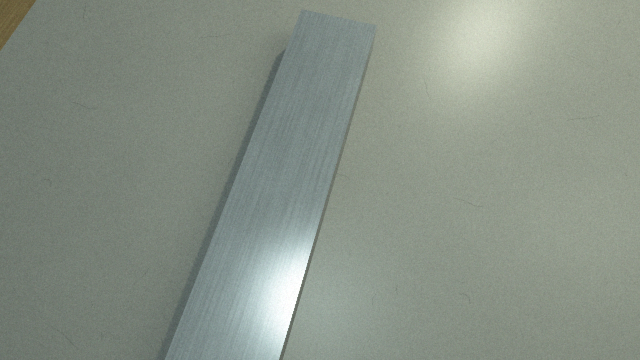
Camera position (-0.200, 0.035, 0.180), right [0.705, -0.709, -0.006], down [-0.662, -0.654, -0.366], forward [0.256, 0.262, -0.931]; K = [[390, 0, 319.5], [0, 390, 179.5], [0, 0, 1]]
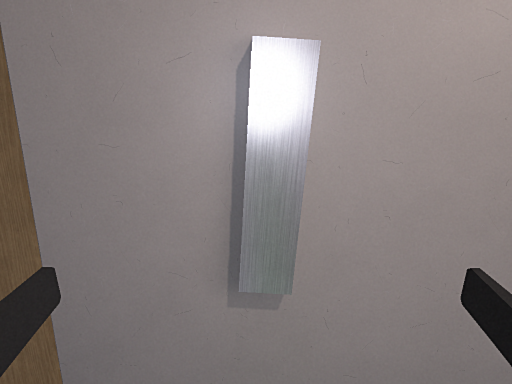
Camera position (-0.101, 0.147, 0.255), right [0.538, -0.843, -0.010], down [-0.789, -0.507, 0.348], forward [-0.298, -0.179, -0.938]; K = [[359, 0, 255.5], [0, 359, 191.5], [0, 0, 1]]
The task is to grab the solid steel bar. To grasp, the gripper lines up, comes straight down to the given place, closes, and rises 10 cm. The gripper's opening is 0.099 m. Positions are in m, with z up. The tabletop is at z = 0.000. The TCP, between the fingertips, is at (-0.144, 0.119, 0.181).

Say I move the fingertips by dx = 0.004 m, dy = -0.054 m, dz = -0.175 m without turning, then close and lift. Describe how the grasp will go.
A finger hits the solid steel bar on the way in.
